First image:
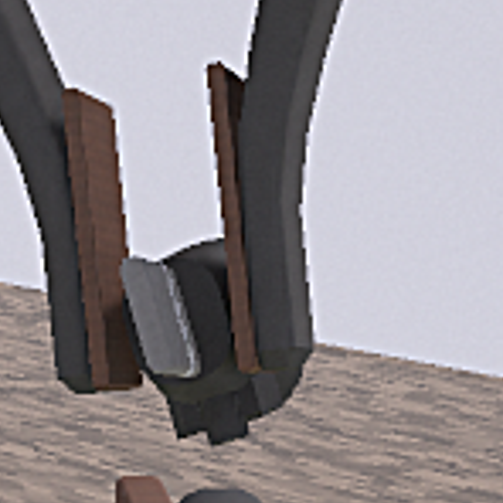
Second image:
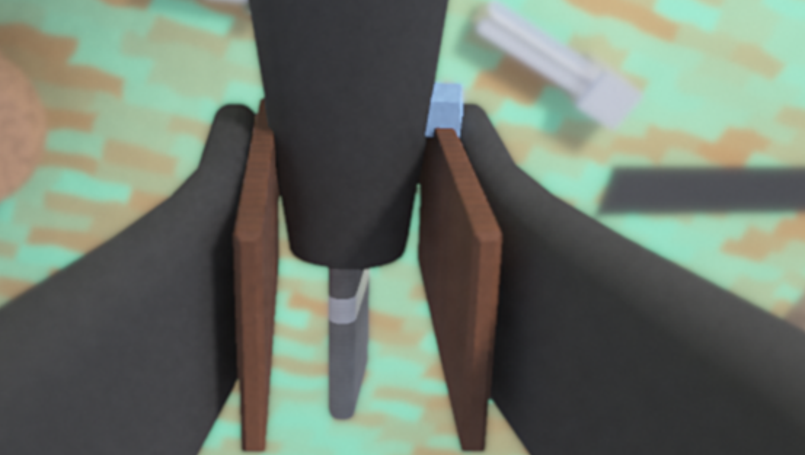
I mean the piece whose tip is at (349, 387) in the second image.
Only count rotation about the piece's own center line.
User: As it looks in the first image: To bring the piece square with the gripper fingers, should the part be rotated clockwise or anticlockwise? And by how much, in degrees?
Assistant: 10.6° clockwise
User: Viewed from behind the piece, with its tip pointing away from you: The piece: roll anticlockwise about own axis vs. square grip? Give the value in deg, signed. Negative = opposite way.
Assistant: -10.6
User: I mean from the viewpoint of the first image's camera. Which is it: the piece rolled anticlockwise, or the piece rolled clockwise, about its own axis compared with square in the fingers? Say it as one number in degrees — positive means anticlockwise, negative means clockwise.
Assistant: 10.6
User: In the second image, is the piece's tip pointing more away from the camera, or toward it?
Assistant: away
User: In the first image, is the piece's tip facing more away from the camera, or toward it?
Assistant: toward
